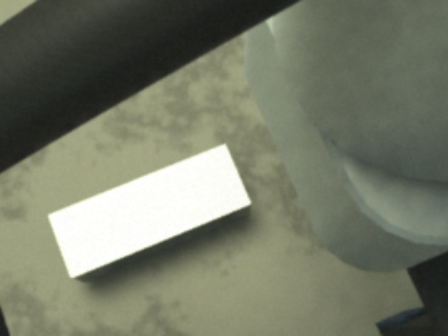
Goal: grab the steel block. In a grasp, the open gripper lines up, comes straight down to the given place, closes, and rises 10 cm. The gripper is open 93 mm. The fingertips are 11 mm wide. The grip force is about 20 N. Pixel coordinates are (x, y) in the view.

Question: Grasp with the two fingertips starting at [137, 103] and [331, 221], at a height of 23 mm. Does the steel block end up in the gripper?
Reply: No.
